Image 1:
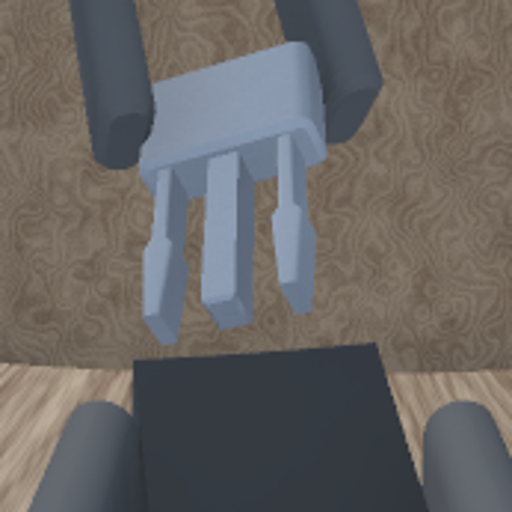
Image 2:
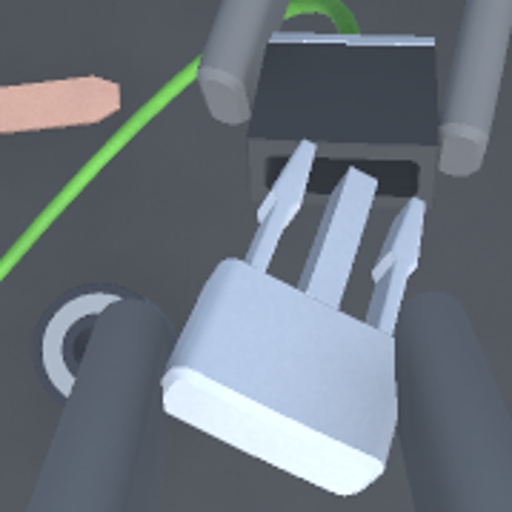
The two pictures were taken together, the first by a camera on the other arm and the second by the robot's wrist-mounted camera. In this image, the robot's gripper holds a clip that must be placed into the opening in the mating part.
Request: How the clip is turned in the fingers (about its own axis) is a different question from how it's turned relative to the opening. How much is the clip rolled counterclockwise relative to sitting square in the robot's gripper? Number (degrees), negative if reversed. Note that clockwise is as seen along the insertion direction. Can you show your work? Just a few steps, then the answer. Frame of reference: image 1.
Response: Across its tip, its midline runs from [152, 331] to [304, 295]
Square in the fingers, that would run from [144, 308] to [309, 319]
So it's rolled about 26° clockwise
Answer: -26
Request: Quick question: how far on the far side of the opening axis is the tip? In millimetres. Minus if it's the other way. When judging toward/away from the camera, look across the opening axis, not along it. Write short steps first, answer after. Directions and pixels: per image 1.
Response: Image 1: tip at [227, 314], opening at [251, 382]
Image 2: tip at [355, 184], opening at [341, 176]
Let g be the gap along the axis, d the offset away from image 1's camera, and s the offset to the right in image 1
s ≈ -1.3 mm
In image 1 it looks 8.2 mm out along the axis: 0.81 g - 0.58 d = 8.2
In image 2 it looks 0.9 mm out along the axis: 0.65 g + 0.76 d - 0.11 s = 0.9
Solving: g = 6.7 mm, d = -4.8 mm
Answer: -4.8
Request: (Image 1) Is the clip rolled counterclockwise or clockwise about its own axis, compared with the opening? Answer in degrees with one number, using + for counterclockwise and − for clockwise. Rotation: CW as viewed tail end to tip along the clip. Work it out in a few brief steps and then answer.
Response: Across its tip, its midline runs from [152, 331] to [304, 295]
Matched to the opening, that would run from [144, 308] to [309, 319]
So it's rolled about 26° clockwise
Answer: -26
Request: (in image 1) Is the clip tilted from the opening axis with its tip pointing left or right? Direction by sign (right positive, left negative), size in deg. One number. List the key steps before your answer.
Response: Tip at [227, 314]
30 mm back along its center line: [232, 144]
If it were straight, that would be at [196, 144]
The difference has a component of 35.6 px right
At about 7.38 px/mm, that's 35.6 / 7.38 = 4.8 mm
Its tail end leans asin(4.8 / 30) = 9° that way, so its tip points left
Answer: -9
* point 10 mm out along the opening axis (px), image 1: [238, 316]
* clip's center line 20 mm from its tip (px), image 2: [320, 287]
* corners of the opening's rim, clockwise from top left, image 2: [264, 154], [420, 160], [417, 197], [265, 191]
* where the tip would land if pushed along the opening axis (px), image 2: [357, 154]
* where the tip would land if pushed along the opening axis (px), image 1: [235, 360]
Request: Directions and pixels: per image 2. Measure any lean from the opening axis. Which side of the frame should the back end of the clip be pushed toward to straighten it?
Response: Right
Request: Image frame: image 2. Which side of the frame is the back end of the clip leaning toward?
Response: Left
